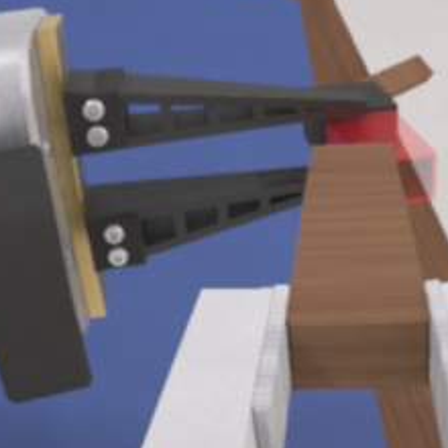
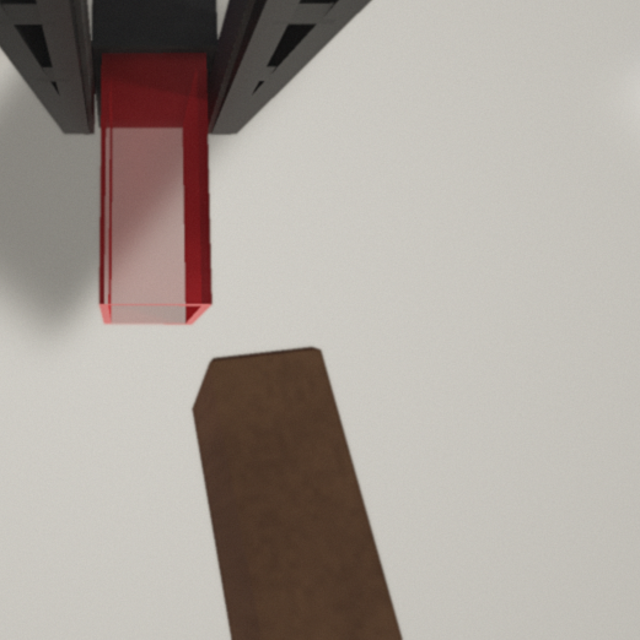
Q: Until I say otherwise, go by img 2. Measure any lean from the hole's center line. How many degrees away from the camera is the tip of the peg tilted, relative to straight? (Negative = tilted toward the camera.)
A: 14°
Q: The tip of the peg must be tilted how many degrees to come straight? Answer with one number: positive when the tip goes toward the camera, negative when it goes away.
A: +14°
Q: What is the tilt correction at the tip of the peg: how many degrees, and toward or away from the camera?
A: 14° toward the camera
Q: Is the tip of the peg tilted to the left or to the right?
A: The tip is tilted to the left.
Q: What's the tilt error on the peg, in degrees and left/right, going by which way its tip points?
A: 9° left
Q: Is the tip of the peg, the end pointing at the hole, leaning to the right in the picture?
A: No
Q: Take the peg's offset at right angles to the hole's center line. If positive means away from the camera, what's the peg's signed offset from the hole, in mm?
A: -14 mm
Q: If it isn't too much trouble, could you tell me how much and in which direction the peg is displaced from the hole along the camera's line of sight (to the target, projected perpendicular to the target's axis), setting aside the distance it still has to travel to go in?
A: 14 mm toward the camera
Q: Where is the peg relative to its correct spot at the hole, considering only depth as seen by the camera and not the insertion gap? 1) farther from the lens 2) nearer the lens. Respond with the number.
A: 2
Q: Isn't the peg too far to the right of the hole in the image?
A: Yes
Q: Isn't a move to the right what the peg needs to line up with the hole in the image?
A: No
